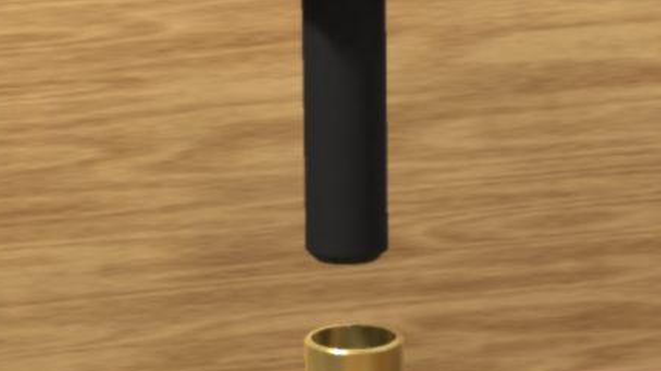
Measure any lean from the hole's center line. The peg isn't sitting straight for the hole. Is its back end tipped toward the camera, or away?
Away
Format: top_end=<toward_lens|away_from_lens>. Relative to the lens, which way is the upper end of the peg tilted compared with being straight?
top_end=away_from_lens
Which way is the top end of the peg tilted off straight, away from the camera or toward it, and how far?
Away from the camera, 3 degrees
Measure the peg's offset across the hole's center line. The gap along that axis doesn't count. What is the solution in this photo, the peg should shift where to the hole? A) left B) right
B
